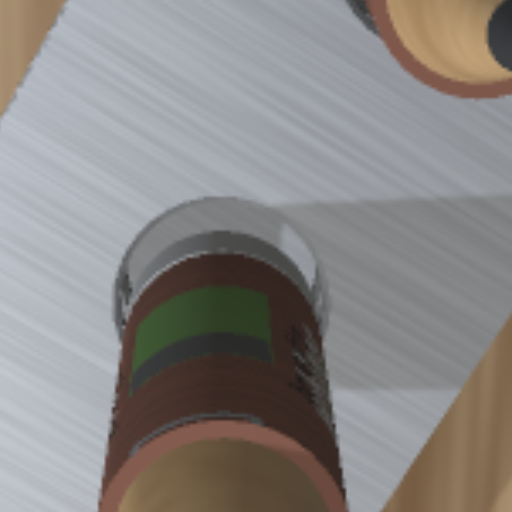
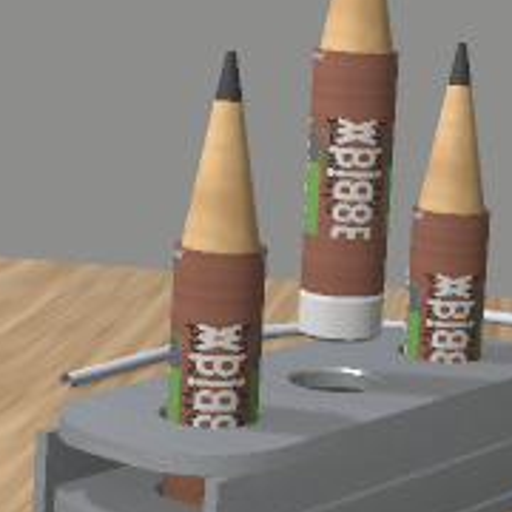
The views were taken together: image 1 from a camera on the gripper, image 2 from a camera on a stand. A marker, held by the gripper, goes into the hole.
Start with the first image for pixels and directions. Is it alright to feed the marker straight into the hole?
Yes. It's lined up and straight, so slide it straight in.
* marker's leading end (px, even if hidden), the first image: (222, 324)
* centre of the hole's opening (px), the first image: (221, 305)
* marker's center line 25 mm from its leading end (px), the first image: (222, 402)
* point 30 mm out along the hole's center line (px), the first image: (222, 394)
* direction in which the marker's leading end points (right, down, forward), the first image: [-0.03, -0.40, 0.91]
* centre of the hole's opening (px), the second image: (336, 379)
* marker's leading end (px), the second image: (339, 334)
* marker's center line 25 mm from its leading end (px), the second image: (346, 214)
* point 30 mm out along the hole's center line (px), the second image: (345, 235)
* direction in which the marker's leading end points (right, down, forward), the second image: [-0.07, 0.99, 0.11]
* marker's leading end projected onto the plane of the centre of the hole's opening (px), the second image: (336, 379)
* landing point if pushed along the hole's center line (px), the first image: (222, 298)
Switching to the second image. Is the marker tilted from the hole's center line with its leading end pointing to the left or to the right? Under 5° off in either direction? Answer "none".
none
